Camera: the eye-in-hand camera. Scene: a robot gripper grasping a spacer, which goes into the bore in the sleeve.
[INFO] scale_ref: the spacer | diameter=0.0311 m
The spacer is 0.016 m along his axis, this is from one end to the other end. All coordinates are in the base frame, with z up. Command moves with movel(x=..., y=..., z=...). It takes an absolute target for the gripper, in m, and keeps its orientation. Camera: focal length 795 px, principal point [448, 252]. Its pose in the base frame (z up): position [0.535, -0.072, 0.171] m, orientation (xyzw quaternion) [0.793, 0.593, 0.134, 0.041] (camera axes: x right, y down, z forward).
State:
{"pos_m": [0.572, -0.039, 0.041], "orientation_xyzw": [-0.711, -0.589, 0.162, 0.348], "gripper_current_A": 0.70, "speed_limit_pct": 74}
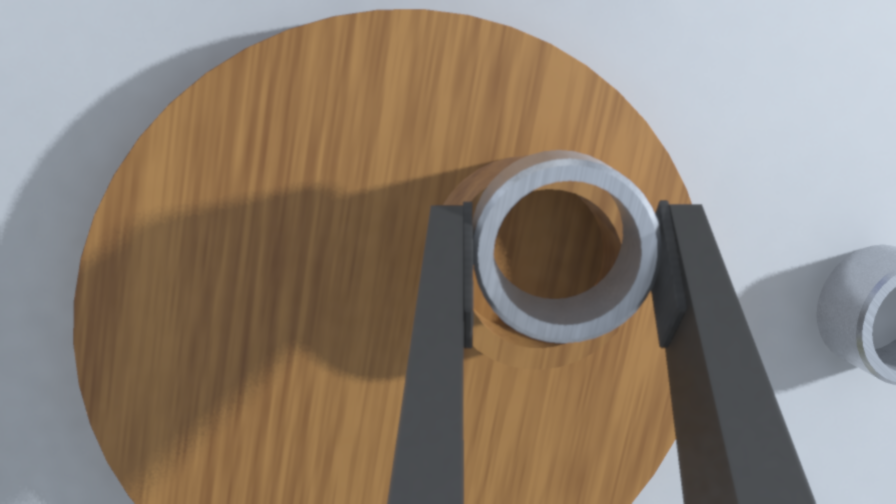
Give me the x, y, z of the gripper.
[0.572, -0.039, 0.041]
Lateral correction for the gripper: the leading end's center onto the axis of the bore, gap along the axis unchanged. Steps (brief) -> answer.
Now at [0.572, -0.039, 0.041]
Move by [0.008, -0.002, 0.000]
x: 0.572 + 0.008 = 0.580
y: -0.039 - 0.002 = -0.041
z: 0.041 + 0.000 = 0.041
=> movel(x=0.580, y=-0.041, z=0.041)
